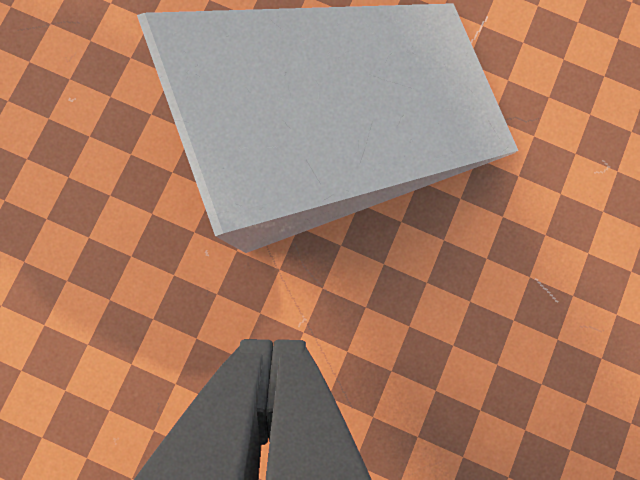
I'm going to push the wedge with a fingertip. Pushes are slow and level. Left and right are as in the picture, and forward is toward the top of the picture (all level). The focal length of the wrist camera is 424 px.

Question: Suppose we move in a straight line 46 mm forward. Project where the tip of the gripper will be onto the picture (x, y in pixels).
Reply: [276, 196]

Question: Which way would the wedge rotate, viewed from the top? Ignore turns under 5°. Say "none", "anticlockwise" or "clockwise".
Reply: clockwise
